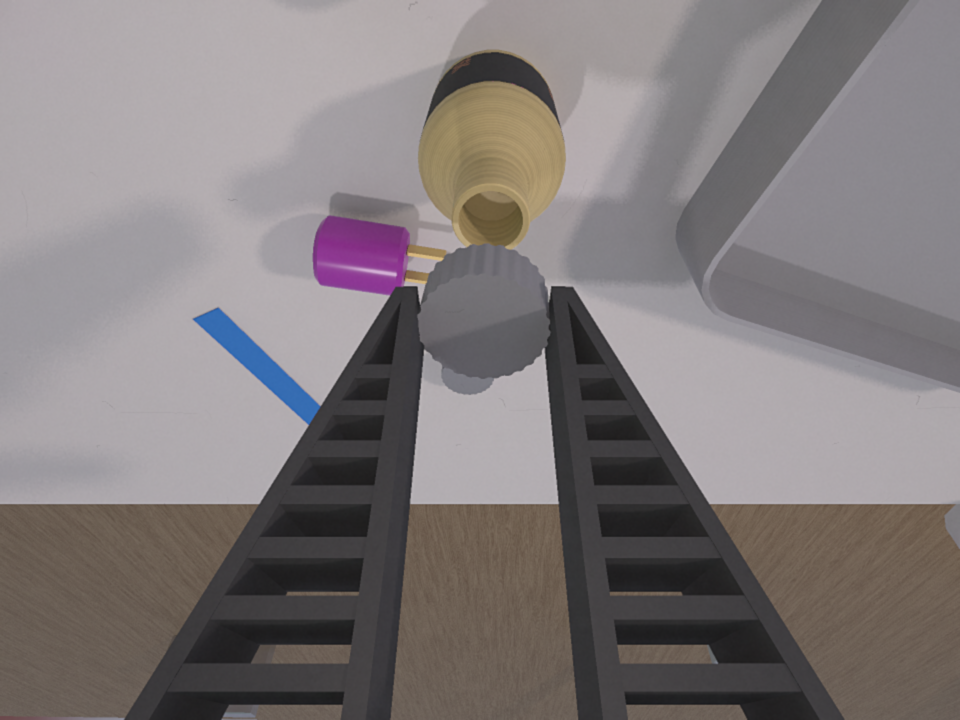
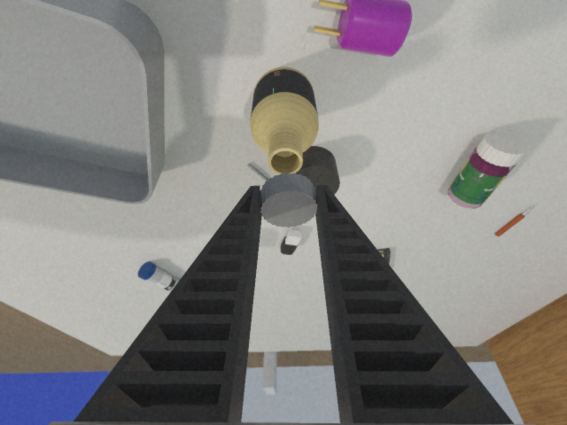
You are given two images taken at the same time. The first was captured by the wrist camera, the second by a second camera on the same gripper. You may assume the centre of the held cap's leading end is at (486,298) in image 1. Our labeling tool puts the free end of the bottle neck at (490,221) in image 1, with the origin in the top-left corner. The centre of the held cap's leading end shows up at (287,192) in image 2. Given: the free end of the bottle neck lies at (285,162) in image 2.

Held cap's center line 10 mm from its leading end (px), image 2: (288,208)
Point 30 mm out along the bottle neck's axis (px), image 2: (286,200)
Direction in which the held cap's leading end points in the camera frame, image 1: [0.06, -0.65, 0.76]
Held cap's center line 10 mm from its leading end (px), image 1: (483,326)
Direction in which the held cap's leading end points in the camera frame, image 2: [-0.05, -0.77, 0.63]
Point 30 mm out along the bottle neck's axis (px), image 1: (489,290)
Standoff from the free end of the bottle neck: 28 mm

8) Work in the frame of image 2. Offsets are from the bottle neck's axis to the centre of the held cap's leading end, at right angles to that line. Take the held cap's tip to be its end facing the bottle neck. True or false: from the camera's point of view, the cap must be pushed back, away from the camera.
True
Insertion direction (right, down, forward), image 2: [-0.01, -0.76, 0.65]
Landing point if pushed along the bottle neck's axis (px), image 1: (487,233)

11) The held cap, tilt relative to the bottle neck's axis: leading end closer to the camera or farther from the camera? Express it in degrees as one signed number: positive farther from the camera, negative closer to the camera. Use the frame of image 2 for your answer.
-2

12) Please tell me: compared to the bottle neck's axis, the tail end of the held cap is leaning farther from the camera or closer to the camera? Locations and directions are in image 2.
Farther
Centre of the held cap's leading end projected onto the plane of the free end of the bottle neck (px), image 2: (286,157)

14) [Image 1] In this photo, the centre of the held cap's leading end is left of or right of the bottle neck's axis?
Left
